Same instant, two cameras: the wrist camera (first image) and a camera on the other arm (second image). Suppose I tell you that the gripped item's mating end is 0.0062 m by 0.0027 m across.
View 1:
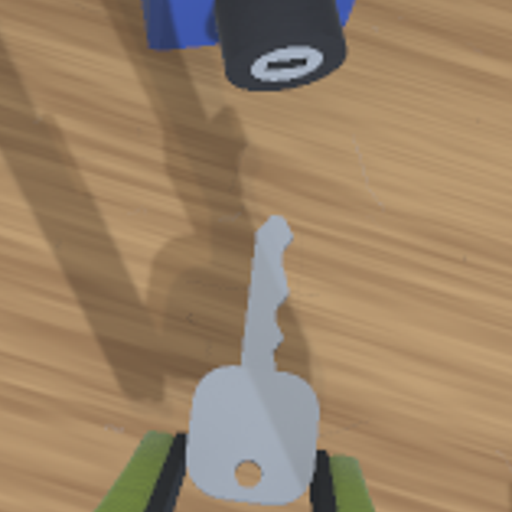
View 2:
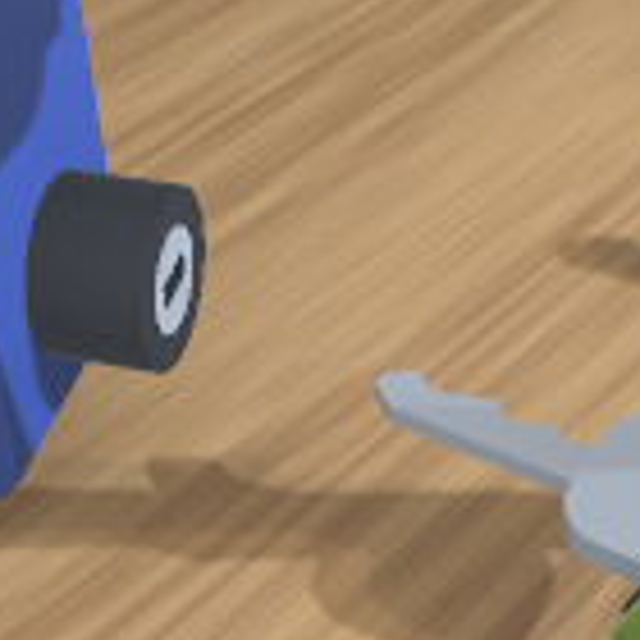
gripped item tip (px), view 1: x=277, y=218
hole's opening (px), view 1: x=286, y=64
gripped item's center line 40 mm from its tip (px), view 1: x=248, y=473
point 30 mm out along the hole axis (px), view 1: x=322, y=233
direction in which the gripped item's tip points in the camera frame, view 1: [0.12, -0.91, 0.40]
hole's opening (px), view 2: x=174, y=280
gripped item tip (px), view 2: x=380, y=386
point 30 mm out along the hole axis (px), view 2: x=438, y=320
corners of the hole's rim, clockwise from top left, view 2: x=182, y=249, x=185, y=273, x=165, y=312, x=162, y=287
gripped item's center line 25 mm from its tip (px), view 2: x=587, y=470
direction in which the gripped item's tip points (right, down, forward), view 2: [-0.87, -0.38, 0.32]
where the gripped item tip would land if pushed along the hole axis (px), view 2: x=163, y=351
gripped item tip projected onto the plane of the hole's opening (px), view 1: x=250, y=82
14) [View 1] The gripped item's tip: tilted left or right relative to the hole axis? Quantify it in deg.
right, 16.7°
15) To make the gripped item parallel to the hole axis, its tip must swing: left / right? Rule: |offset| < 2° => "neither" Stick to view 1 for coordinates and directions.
left
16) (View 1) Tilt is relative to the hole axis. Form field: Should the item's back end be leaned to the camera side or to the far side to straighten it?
The back end should be leaned 2.8° to the far side.
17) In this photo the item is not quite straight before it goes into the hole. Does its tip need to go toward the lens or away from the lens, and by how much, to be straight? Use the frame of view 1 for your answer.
Toward the lens, 2.8°
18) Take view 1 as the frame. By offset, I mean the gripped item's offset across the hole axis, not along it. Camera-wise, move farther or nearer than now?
Nearer
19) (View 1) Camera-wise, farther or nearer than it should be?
Farther
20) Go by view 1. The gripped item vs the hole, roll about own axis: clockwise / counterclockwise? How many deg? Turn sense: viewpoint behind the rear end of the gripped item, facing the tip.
Hard to tell from this view: somewhere between 16.0° clockwise and 13.0° counterclockwise. I'd look again from closer, or from another side.
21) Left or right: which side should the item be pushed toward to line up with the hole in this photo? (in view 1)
right
